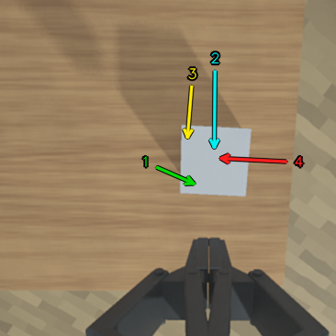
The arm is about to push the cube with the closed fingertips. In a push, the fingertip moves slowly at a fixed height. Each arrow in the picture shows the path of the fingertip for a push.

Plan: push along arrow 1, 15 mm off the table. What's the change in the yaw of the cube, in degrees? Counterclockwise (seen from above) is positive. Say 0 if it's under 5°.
31
